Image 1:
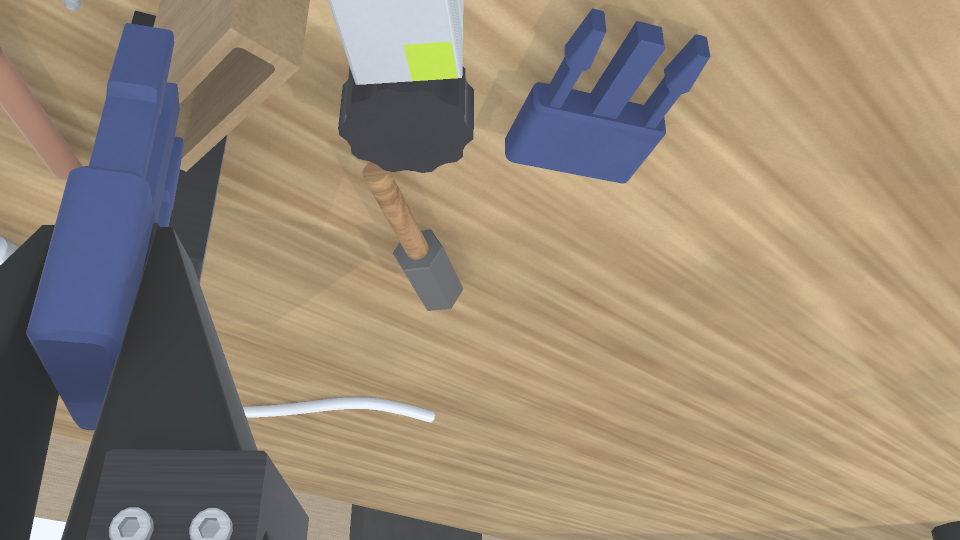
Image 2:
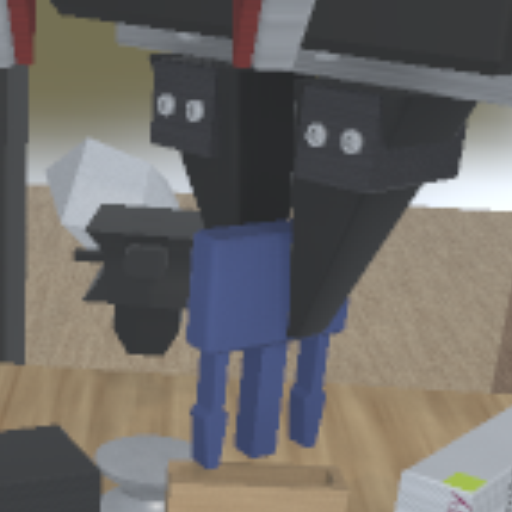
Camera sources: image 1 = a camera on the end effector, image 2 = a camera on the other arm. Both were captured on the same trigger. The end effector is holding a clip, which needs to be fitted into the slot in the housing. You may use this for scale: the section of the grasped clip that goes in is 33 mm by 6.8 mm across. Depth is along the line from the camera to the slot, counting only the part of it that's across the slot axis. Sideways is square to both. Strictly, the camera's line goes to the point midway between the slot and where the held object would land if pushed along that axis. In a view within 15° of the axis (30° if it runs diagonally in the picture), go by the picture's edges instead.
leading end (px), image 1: [157, 91]
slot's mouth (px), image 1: [205, 108]
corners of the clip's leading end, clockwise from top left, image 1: [124, 22], [173, 30], [184, 148], [143, 143]
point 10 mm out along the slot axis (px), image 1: [195, 155]
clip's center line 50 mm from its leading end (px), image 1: [92, 386]
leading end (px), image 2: [254, 451]
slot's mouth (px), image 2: [256, 474]
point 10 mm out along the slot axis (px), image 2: [261, 432]
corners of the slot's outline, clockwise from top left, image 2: [179, 464], [330, 470], [335, 484], [181, 478]
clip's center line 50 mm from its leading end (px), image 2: [277, 231]
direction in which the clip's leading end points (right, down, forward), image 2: [-0.04, 0.88, 0.48]
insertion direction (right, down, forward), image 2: [-0.05, 0.89, 0.46]
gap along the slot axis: 1.7 mm
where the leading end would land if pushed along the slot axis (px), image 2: [253, 458]
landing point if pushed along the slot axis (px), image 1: [159, 83]
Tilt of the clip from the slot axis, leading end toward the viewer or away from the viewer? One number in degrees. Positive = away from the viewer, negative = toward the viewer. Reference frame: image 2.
1
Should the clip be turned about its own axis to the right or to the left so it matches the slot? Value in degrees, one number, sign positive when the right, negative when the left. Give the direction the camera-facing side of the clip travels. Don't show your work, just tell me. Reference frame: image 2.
-29
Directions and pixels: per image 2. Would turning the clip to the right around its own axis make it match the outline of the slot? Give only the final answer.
no
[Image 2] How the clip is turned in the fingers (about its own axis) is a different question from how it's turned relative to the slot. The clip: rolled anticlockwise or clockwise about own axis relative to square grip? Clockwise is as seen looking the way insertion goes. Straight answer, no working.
clockwise
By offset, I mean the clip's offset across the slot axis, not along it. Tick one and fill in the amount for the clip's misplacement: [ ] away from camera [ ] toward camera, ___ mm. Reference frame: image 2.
Away from camera, 8.3 mm
